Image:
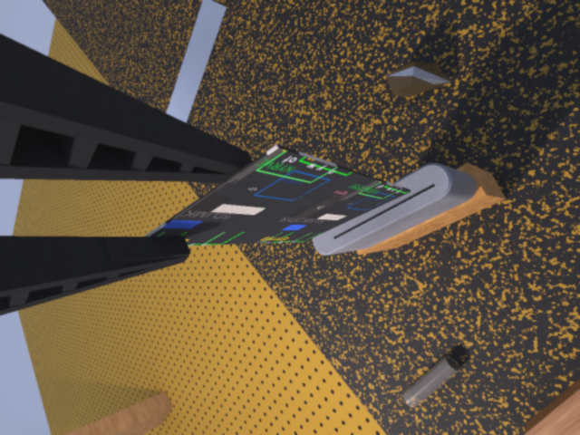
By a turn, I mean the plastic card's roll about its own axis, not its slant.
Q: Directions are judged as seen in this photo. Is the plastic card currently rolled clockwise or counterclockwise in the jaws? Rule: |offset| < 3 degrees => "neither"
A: Clockwise
